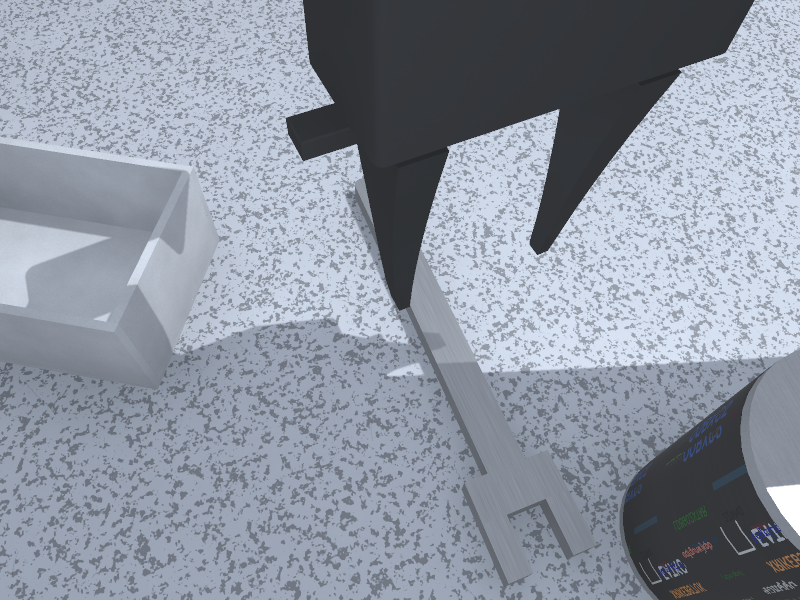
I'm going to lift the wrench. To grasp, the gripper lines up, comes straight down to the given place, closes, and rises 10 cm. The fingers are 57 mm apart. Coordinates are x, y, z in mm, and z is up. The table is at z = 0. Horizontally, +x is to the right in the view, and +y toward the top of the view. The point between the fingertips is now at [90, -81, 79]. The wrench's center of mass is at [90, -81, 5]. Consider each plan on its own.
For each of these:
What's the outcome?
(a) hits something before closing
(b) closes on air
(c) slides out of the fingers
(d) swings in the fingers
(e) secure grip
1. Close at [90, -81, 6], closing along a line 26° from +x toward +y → e
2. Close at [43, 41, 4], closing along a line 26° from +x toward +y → b
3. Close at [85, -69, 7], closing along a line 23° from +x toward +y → e
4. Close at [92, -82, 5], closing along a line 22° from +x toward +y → e
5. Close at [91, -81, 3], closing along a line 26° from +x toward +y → e
